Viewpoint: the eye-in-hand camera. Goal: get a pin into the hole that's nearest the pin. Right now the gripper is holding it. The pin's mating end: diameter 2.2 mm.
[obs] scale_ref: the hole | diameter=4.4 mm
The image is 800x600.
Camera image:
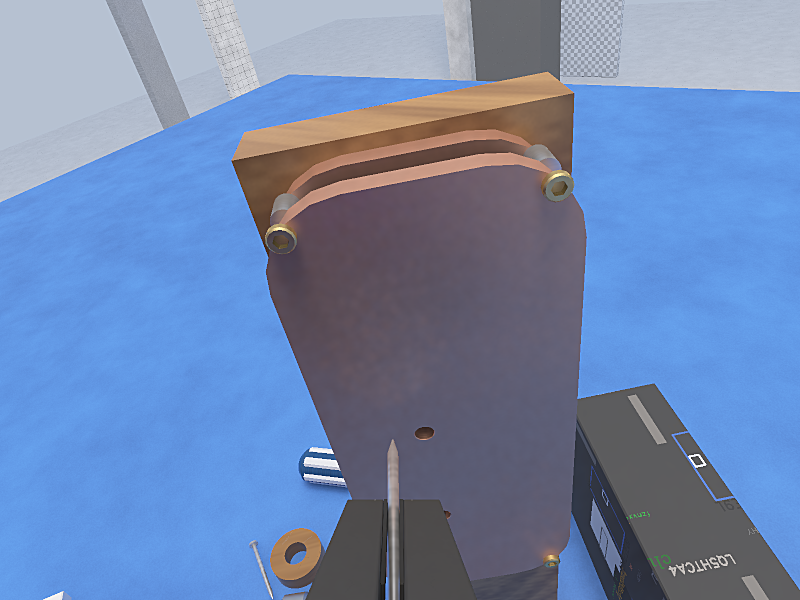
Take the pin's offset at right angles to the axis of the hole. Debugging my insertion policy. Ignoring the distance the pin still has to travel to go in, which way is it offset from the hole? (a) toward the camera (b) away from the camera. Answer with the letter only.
a
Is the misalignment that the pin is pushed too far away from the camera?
No
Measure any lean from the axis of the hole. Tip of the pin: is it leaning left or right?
Right.
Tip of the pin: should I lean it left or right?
Left.
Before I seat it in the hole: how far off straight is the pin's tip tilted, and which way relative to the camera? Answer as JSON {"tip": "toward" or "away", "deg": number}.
{"tip": "toward", "deg": 2}
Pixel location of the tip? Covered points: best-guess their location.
(392, 439)
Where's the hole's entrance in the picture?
(424, 433)
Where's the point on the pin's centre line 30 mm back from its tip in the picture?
(394, 592)
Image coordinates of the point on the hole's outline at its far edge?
(425, 439)
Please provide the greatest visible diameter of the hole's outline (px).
19 px
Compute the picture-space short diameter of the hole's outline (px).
12 px
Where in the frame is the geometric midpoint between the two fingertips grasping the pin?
(393, 507)
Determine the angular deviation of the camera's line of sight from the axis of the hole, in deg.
52°
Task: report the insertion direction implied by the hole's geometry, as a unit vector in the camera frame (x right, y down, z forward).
[-0.08, -0.60, 0.80]
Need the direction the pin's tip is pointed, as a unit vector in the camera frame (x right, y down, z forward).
[-0.02, -0.63, 0.77]
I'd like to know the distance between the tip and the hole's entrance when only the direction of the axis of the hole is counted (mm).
6.6 mm
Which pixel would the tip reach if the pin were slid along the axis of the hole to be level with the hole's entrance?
(390, 415)
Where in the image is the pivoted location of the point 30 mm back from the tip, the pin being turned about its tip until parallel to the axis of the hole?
(405, 588)
